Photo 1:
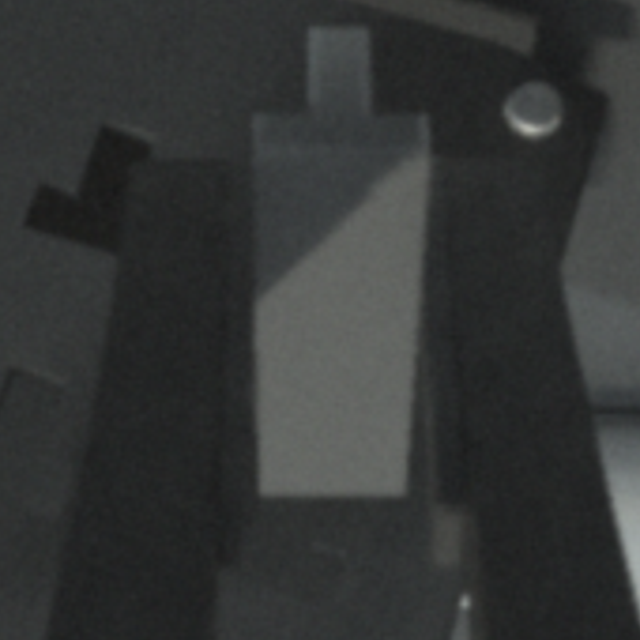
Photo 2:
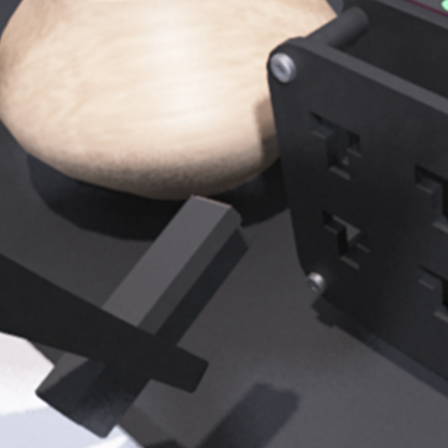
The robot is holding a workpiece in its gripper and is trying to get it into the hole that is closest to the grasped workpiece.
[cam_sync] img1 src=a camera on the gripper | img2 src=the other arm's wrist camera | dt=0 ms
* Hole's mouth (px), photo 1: (282, 518)
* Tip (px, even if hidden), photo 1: (331, 437)
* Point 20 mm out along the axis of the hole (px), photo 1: (280, 453)
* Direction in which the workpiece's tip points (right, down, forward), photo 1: [0.00, 0.61, 0.79]
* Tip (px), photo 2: (230, 218)
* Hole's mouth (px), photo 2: (336, 149)
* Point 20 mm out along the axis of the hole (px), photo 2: (251, 213)
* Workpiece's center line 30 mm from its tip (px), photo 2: (108, 376)
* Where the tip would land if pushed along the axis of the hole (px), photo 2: (323, 150)
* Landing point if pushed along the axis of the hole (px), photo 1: (328, 509)
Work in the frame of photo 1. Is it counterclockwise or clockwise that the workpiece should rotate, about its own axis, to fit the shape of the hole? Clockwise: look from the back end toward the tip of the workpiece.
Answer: Clockwise
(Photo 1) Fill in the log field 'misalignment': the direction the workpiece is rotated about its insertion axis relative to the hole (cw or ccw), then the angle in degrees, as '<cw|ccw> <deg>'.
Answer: ccw 18
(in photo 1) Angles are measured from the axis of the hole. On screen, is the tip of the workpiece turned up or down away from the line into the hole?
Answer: down
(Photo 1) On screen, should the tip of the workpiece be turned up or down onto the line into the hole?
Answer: up
